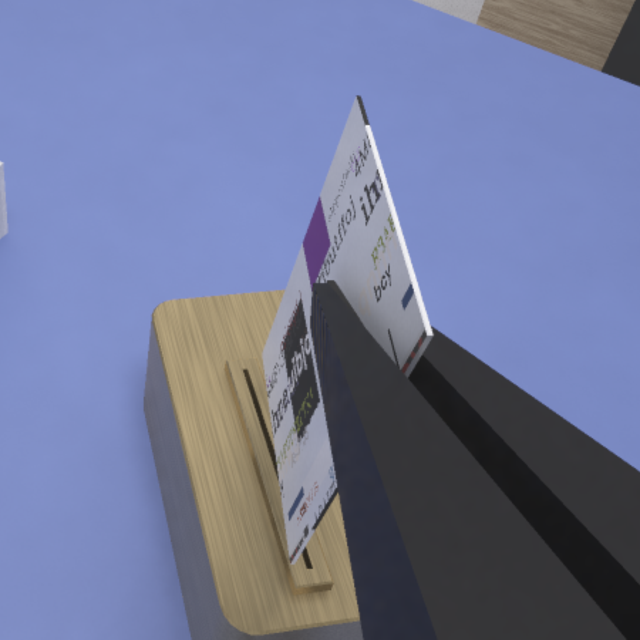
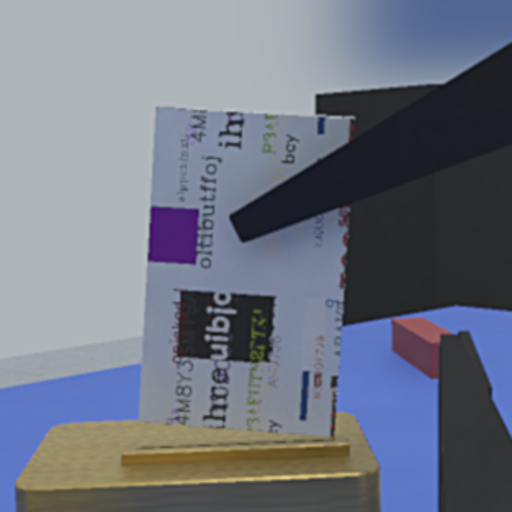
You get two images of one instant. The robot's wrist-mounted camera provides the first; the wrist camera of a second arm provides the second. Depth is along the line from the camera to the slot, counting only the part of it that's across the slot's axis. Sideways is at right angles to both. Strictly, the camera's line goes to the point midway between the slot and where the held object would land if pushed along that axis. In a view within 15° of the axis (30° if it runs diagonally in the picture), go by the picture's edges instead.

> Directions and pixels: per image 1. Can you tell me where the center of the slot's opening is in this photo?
(274, 459)

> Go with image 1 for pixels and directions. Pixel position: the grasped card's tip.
(276, 450)

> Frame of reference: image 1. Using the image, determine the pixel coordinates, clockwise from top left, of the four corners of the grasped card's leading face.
(262, 358), (265, 358), (293, 558), (289, 558)

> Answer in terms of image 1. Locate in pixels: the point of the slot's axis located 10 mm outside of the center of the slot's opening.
(281, 435)

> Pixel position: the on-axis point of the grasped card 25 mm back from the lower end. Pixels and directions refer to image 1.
(301, 394)

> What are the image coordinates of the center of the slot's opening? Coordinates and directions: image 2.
(236, 444)

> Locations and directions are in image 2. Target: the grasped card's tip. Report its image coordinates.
(235, 429)

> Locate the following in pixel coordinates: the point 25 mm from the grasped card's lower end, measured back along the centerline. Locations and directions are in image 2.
(241, 337)

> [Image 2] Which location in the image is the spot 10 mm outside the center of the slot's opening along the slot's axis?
(234, 408)

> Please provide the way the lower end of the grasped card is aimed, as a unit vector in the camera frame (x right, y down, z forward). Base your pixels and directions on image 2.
[-0.06, 1.00, 0.04]

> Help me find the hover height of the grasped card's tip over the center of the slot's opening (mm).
4.2

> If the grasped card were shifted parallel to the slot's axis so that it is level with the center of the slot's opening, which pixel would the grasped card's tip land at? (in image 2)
(236, 444)

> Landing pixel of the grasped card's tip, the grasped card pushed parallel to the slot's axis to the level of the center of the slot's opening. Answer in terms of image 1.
(273, 459)

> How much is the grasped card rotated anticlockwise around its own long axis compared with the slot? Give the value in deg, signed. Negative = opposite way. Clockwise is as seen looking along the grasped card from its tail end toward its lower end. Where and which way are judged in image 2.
-9

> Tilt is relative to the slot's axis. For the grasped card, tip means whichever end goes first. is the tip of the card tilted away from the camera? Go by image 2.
no

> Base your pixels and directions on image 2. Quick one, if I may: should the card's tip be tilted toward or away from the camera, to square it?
Away

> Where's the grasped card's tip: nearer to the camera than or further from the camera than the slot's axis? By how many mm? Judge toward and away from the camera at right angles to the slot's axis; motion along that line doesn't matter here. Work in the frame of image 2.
0.2 mm nearer

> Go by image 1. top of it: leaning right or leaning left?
right

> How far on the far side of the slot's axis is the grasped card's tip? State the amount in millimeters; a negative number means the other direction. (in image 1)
-0.2
